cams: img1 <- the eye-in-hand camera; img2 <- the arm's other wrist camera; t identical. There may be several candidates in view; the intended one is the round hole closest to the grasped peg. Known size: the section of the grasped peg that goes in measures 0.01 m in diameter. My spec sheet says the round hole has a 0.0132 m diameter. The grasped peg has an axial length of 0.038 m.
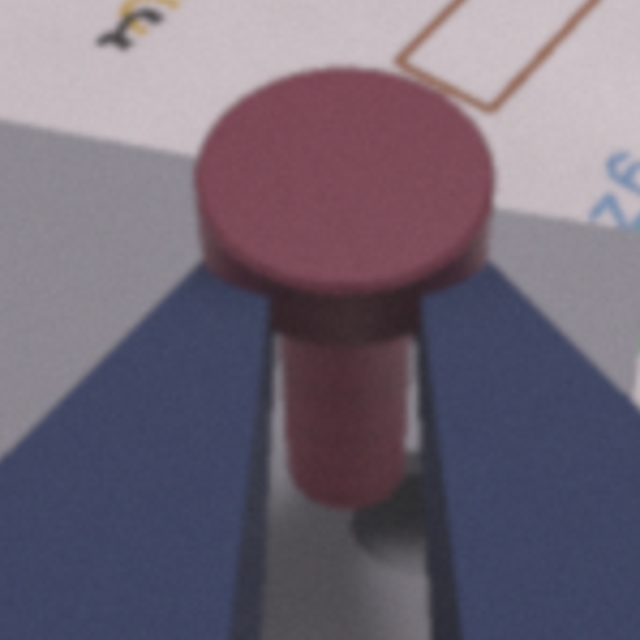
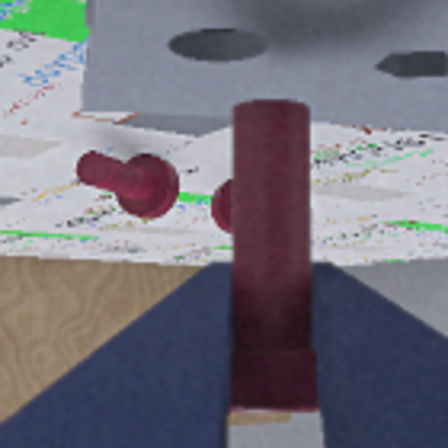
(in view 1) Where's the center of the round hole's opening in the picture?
[423, 511]

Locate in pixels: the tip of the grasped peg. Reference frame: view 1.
[345, 458]

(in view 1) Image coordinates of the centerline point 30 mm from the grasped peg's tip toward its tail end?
[345, 239]

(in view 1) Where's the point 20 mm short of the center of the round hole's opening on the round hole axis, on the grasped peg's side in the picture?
[431, 386]

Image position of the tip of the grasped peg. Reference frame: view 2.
[270, 109]

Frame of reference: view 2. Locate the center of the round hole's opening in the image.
[218, 46]

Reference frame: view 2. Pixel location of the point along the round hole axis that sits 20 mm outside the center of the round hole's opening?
[217, 196]

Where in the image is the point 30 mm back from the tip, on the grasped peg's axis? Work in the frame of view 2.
[271, 344]

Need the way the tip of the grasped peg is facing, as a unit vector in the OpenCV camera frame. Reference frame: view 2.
[0.00, -1.00, 0.03]

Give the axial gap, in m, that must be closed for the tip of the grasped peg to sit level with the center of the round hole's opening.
0.0085 m

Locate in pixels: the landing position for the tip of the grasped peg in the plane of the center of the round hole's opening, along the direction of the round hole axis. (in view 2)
[270, 47]

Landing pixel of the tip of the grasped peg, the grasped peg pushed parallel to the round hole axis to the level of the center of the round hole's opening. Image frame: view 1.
[345, 508]

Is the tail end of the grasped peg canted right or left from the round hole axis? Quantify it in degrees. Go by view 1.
0°

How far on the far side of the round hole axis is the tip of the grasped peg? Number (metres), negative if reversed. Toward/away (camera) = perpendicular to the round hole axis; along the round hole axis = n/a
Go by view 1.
0.0000

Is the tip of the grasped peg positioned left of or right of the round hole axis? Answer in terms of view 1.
Left

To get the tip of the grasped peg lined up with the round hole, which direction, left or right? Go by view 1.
Right
